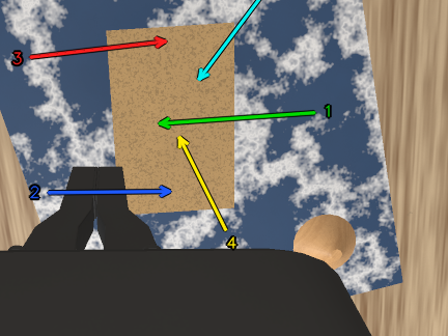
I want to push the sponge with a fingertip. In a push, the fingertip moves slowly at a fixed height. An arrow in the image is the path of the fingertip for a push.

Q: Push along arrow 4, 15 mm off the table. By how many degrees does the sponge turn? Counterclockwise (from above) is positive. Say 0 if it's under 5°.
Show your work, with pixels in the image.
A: The push goes from (225, 229) to (179, 137).
In the image, it goes mostly up.
The center of mass is at (170, 120).
The push's line passes through the center of mass.
Pushing up, through the center of mass, slides it with almost no turn.
Answer: 0
